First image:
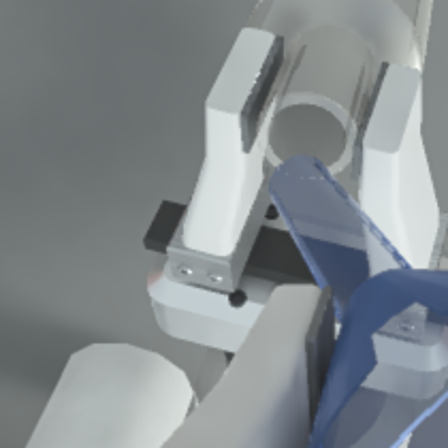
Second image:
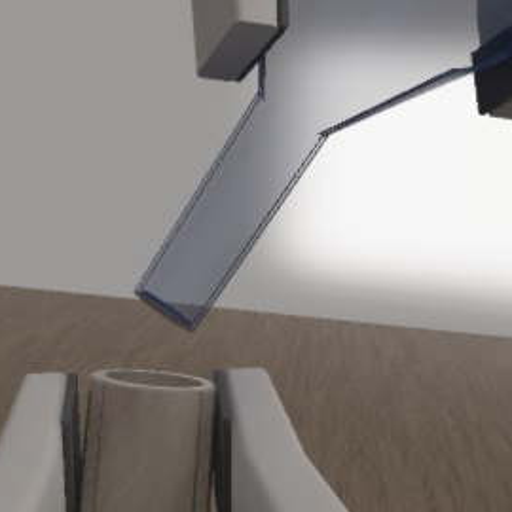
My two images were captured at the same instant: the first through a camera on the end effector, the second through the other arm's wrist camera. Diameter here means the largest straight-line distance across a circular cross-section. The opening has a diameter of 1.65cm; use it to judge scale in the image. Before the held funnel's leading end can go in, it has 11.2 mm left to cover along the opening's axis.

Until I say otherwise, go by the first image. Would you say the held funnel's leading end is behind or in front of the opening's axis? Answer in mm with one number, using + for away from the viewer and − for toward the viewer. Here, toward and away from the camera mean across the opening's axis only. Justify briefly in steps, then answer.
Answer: The first image: tip at [297, 181], opening at [307, 137]
The second image: tip at [163, 311], opening at [154, 378]
Let g be the gap along the axis, d the offset away from the first image's camera, and s the offset to the right in the first image
s ≈ 0.9 mm
In the first image it looks 8.8 mm out along the axis: 0.57 g + 0.82 d = 8.8
In the second image it looks 10.7 mm out along the axis: 0.99 g - 0.13 d - 0.01 s = 10.7
Solving: g = 11.2 mm, d = 2.9 mm
So: 2.9
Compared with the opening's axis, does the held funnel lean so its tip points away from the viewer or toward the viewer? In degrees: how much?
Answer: Away, 14°
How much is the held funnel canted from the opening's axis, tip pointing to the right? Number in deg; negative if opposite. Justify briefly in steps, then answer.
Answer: Tip at [297, 181]
50 mm back along its center line: [406, 337]
If it were straight, that would be at [234, 381]
The difference has a component of 151.5 px to the right
At about 6.55 px/mm, that's 151.5 / 6.55 = 23.1 mm
Its tail end leans asin(23.1 / 50) = 28° that way, so its tip points to the left
So: -28
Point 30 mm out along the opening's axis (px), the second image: [168, 198]
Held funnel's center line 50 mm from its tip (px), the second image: [315, 78]
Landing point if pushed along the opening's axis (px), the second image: [157, 381]
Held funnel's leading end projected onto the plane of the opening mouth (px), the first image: [307, 149]
